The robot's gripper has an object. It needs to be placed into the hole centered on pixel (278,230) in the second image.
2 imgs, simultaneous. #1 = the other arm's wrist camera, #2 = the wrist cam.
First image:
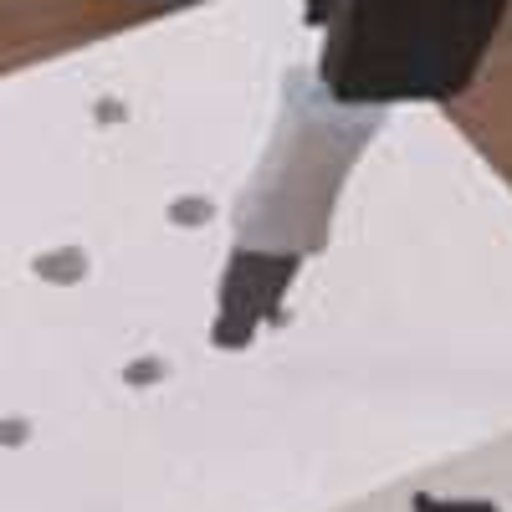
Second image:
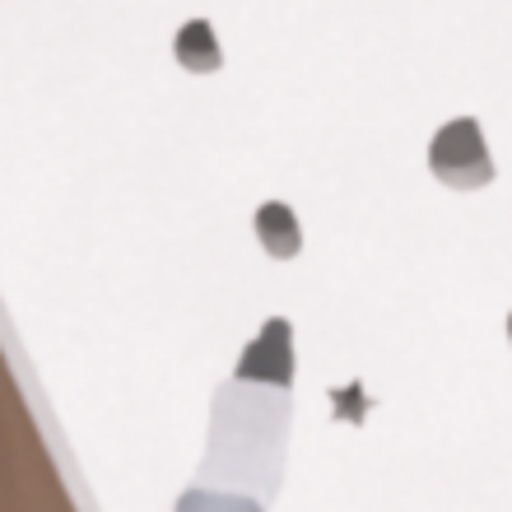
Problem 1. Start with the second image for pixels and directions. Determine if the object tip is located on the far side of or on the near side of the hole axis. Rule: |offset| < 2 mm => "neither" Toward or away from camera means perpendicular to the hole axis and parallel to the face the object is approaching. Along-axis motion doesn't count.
Far side
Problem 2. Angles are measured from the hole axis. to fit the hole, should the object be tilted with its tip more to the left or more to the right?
left
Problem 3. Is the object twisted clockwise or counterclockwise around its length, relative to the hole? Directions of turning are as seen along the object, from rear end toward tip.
Clockwise
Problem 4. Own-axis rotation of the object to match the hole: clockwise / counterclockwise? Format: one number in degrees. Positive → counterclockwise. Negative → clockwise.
29.0
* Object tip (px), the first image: [229, 338]
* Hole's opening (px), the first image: [146, 371]
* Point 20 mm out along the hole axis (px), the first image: [177, 223]
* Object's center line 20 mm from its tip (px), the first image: [285, 211]
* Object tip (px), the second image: [276, 341]
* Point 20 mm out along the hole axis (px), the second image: [288, 314]
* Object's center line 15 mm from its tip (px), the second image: [253, 421]
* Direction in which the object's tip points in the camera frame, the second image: [0.14, -0.47, 0.87]
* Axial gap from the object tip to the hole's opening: 4 mm
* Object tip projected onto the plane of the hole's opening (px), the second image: [274, 322]
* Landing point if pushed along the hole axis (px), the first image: [222, 369]
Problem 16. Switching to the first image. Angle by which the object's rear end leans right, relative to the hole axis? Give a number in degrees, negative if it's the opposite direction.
5.6
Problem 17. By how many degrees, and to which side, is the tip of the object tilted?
5.6° to the left
